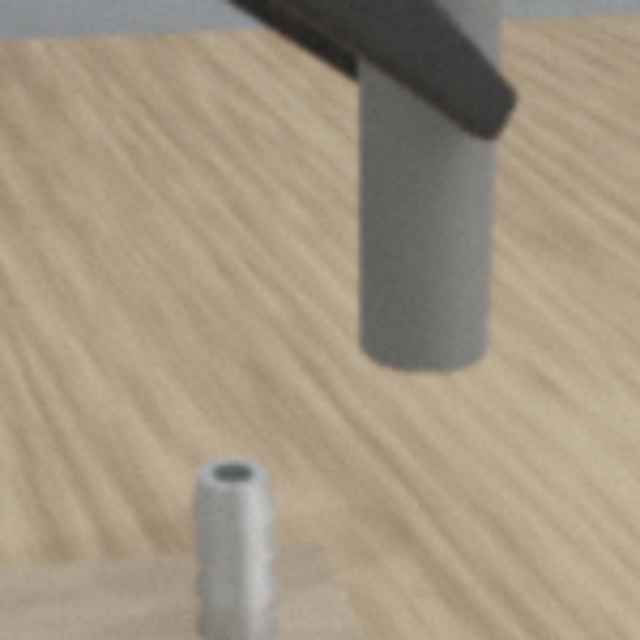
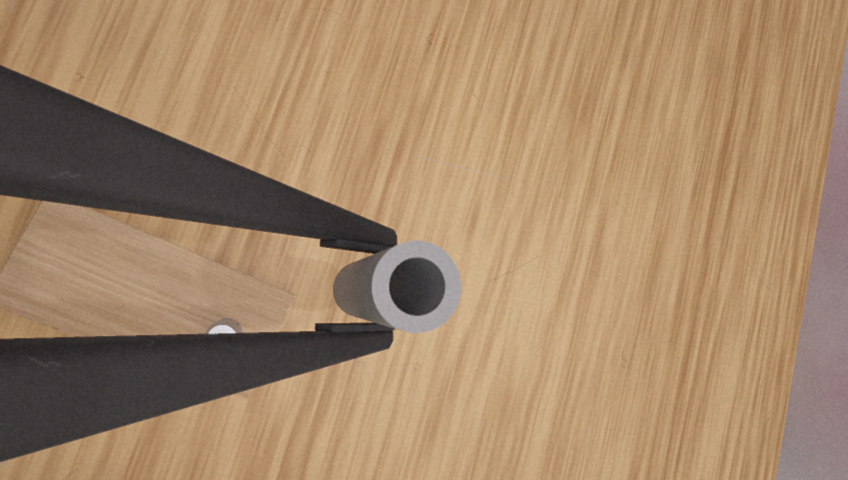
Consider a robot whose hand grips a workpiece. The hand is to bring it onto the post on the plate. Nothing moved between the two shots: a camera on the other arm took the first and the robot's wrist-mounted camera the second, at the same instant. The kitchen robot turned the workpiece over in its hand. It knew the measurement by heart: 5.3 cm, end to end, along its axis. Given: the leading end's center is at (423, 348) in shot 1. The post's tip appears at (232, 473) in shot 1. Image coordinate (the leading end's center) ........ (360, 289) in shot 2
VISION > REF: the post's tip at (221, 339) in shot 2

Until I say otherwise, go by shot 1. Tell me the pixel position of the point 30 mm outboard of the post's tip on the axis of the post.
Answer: (219, 130)
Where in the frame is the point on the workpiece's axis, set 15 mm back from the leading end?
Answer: (426, 202)
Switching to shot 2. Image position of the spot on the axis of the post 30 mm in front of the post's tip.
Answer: (209, 353)
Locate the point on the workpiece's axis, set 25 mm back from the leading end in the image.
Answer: (380, 288)
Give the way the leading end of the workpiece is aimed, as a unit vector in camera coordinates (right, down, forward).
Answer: [-0.27, 0.09, 0.96]
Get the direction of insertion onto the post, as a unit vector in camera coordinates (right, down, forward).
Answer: [-0.29, 0.09, 0.95]
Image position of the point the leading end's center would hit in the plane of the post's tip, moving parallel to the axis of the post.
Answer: (360, 289)
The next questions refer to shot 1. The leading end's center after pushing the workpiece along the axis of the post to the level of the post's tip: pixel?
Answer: (423, 359)
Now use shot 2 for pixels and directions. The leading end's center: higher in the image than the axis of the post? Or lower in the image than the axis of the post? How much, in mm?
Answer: 11 mm higher
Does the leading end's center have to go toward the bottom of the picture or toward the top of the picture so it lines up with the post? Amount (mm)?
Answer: 11 mm down
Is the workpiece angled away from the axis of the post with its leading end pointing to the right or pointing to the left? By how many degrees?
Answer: 1° right
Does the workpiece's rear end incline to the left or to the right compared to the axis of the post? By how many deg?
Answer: 1° left
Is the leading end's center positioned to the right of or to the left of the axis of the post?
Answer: Right
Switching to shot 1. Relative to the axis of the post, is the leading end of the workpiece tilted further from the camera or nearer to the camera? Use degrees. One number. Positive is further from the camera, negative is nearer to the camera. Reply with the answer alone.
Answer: +1
